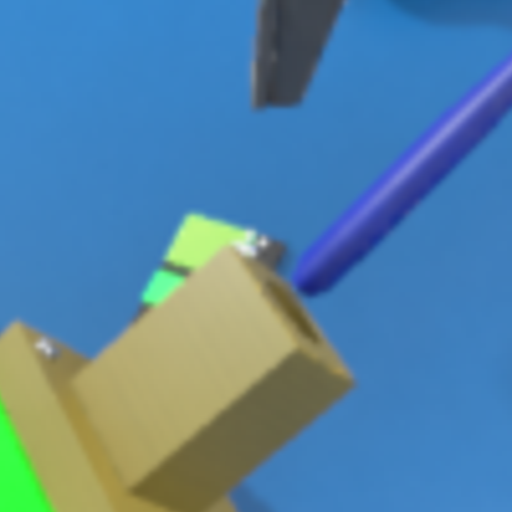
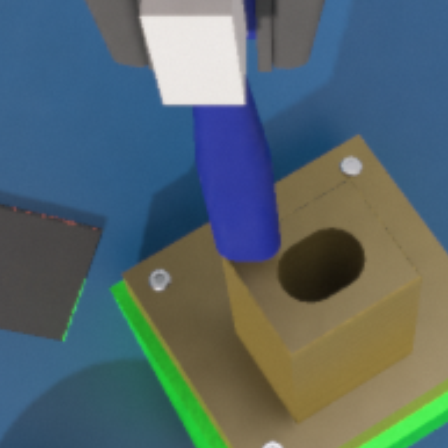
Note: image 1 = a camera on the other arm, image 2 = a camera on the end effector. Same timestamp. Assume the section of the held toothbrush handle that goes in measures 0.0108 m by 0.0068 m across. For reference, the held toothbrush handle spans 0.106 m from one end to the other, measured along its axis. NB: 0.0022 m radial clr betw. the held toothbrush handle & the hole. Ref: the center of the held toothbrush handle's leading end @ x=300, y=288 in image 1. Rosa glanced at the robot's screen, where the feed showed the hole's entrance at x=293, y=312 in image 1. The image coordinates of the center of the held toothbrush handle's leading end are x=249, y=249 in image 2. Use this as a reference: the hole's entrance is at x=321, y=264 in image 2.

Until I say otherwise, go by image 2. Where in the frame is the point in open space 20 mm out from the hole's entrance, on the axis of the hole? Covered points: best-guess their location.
x=319, y=215

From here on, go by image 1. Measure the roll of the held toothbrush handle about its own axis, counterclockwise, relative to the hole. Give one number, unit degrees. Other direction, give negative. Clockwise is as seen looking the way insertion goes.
-34

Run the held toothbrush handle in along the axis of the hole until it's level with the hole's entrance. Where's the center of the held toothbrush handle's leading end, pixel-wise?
x=293, y=294

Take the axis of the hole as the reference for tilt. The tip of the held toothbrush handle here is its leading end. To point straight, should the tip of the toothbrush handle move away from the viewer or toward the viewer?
toward

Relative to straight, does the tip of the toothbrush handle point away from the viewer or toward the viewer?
away

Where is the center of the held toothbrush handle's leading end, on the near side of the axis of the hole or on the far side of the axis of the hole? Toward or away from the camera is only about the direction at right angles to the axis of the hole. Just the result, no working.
Far side

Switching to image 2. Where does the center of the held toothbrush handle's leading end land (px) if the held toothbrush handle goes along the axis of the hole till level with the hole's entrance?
x=250, y=252

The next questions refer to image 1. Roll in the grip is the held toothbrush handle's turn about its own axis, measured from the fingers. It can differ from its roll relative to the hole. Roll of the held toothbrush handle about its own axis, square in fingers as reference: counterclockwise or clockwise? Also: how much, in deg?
0°

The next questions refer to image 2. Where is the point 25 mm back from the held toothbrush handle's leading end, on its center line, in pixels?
x=240, y=195

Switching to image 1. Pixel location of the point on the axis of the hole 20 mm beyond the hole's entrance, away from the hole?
x=381, y=237

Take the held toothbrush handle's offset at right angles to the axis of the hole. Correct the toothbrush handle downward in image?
Yes
